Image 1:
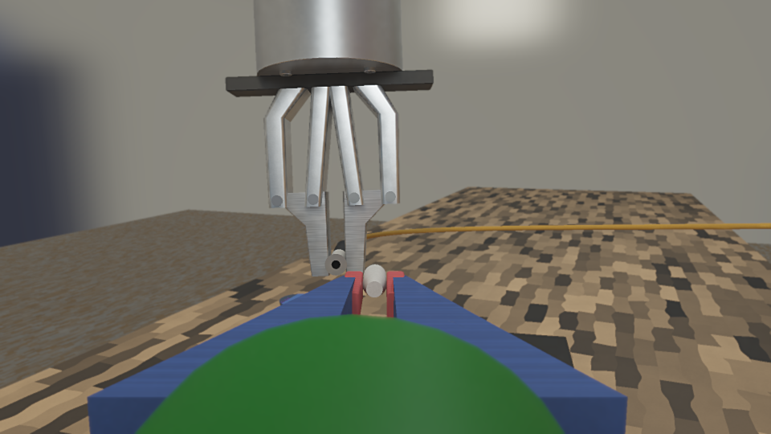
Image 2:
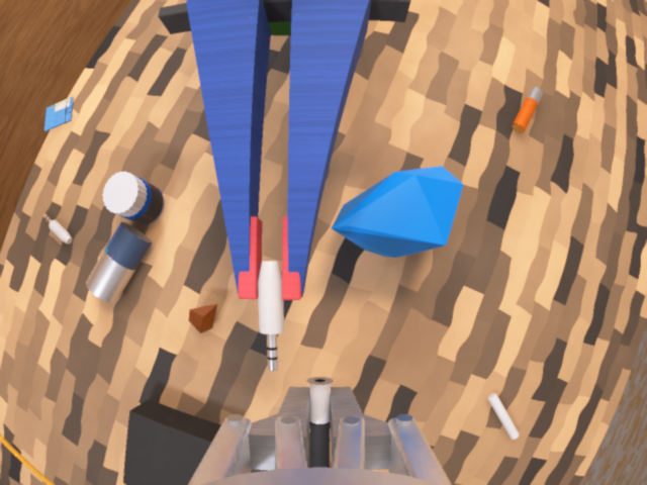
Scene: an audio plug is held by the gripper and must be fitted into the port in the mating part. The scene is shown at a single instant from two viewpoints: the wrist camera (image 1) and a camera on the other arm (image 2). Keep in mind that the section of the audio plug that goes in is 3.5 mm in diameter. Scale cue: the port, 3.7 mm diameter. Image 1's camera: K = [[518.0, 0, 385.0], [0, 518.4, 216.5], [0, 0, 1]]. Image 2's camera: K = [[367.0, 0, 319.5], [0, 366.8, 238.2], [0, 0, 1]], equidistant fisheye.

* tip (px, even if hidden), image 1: [375, 268]
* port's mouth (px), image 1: [335, 264]
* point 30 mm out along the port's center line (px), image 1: [327, 283]
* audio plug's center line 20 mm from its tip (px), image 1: [374, 278]
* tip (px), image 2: [273, 370]
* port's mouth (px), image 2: [320, 380]
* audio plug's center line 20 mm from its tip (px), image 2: [271, 314]
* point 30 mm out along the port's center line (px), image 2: [320, 294]
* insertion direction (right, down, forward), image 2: [0.00, 1.00, -0.08]
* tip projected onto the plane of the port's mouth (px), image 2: [273, 378]
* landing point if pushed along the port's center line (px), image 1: [375, 267]

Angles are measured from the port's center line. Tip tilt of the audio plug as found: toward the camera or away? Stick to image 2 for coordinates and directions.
As found, the tip is tilted 3° away from the camera.

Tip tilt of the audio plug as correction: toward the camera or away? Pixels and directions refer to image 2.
As correction, the tip should be tilted 3° toward the camera.

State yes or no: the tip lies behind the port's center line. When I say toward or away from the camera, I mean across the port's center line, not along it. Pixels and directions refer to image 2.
yes

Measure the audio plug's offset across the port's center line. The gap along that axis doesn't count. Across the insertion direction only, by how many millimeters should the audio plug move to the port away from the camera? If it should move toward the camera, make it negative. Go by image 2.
-2.7 mm
